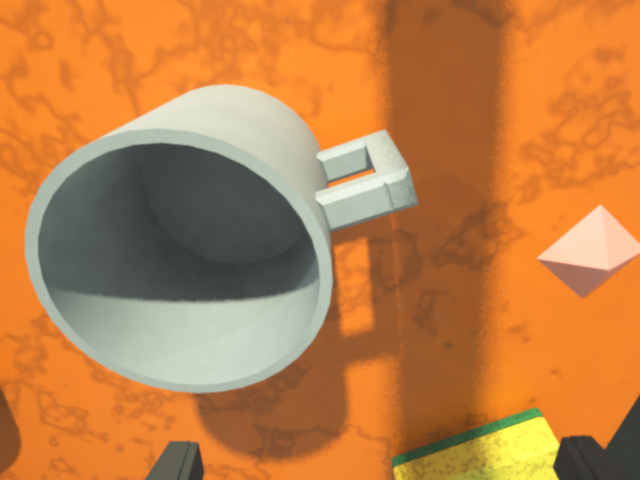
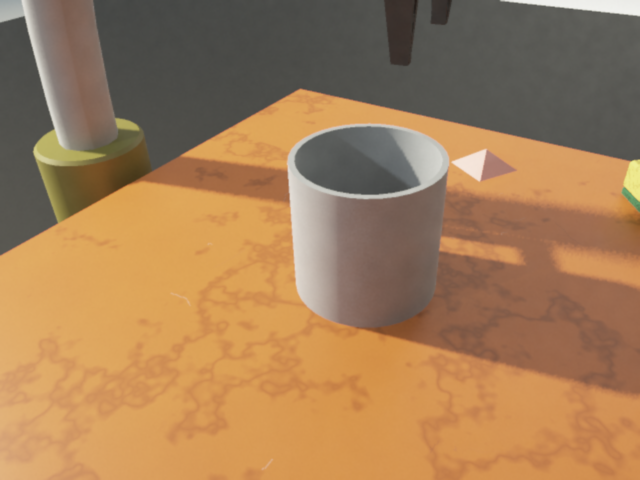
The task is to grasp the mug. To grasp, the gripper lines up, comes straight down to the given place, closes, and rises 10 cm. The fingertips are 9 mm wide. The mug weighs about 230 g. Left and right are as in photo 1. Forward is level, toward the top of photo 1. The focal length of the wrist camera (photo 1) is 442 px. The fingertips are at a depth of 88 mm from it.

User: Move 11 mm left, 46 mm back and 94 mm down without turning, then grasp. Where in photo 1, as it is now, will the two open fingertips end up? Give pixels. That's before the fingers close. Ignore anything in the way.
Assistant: (241, 337) and (402, 335)

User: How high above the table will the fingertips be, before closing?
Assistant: 38 mm

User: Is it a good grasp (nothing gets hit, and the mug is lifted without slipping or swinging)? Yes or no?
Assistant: No

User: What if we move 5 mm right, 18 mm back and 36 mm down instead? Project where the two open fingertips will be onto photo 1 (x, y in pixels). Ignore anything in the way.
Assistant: (256, 387) and (498, 383)

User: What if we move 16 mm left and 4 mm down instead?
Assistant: (127, 439) and (467, 435)

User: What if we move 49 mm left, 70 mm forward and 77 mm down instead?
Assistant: (66, 51) and (310, 45)
